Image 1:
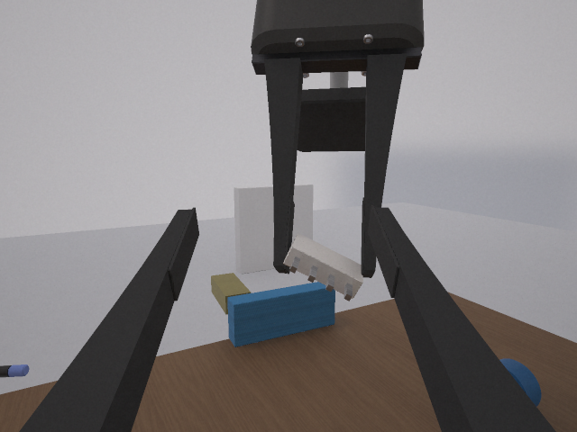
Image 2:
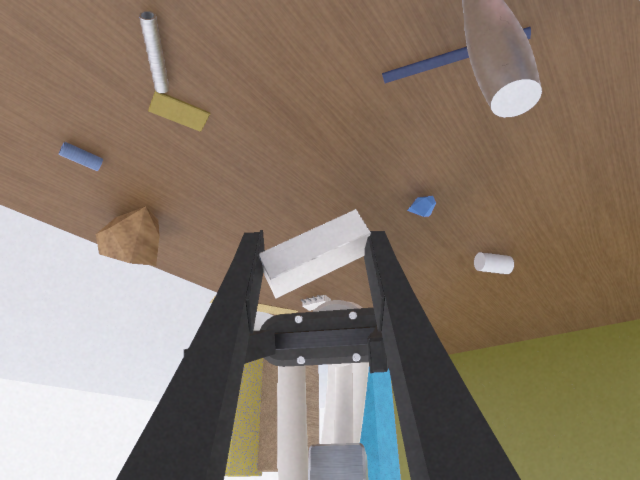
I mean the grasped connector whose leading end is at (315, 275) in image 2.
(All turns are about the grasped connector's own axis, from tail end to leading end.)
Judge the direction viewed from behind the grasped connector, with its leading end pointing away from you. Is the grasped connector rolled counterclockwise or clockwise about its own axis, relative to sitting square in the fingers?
counterclockwise

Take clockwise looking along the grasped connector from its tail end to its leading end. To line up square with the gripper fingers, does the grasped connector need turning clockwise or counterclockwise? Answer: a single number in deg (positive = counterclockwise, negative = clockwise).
-26

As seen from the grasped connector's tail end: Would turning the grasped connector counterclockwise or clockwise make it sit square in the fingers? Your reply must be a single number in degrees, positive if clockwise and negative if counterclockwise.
26

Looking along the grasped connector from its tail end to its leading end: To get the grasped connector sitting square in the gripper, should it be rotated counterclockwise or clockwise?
clockwise
